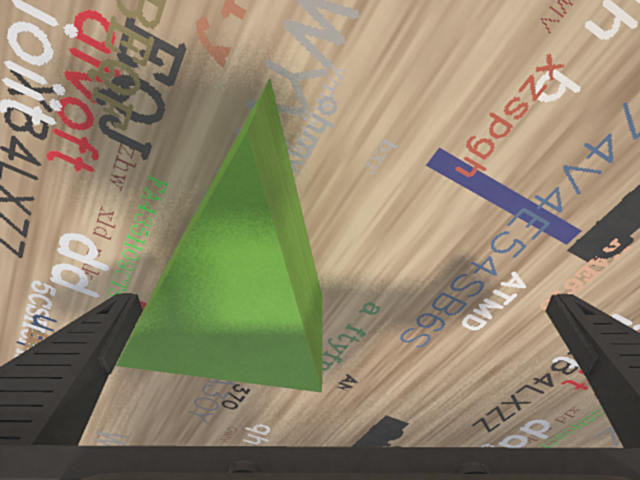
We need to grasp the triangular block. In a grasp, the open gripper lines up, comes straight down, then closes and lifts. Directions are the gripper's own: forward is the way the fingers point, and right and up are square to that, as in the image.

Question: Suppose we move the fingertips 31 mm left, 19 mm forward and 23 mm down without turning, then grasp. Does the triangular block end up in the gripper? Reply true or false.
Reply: true

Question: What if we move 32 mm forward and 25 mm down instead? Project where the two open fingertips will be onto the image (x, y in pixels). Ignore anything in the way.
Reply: [189, 293] and [487, 293]

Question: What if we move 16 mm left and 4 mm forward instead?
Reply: [88, 292] and [483, 293]
